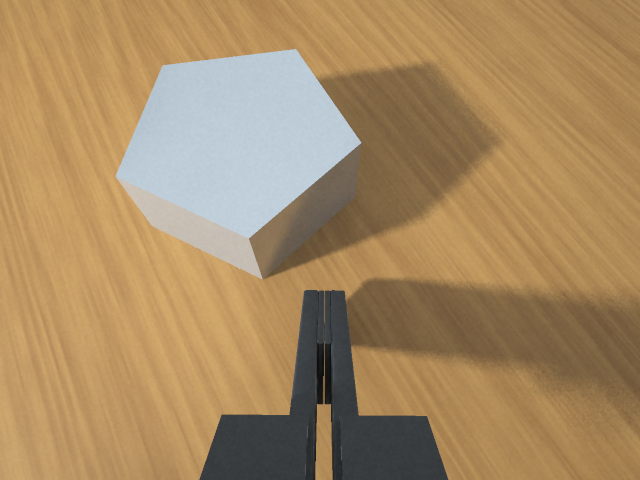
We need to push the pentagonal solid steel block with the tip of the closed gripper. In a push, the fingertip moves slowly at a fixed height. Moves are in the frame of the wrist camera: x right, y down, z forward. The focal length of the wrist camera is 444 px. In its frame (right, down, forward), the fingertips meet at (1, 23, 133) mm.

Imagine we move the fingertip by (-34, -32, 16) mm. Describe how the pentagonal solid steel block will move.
It slides, and turns clockwise by about 30° (seen from above).

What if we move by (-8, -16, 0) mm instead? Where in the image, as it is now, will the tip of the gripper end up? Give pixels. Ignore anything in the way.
(298, 262)

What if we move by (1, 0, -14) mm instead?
(328, 324)
